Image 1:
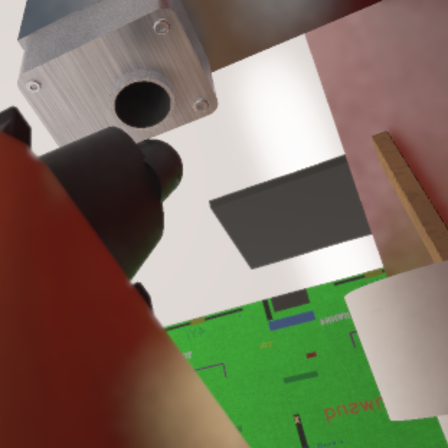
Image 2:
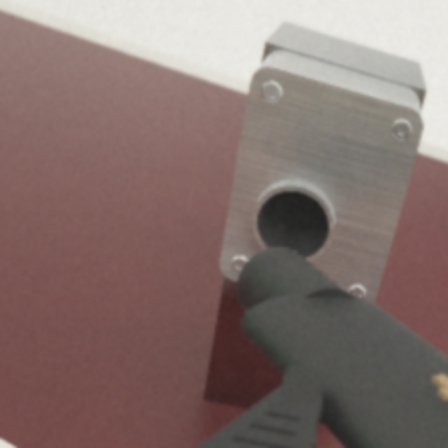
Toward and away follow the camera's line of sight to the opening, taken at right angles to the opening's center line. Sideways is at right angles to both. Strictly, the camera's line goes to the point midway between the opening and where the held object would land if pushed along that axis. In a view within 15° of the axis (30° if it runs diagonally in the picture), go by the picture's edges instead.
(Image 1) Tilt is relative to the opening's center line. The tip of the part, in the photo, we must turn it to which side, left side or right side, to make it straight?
left
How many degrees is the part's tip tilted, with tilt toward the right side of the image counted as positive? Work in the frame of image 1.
17°
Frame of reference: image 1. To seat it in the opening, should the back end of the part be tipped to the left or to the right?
right
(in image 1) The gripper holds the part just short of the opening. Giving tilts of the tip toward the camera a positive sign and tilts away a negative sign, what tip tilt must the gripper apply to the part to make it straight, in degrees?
+27°
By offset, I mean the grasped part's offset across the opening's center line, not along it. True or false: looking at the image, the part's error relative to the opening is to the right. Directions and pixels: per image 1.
True
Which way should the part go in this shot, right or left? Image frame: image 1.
It should go left.
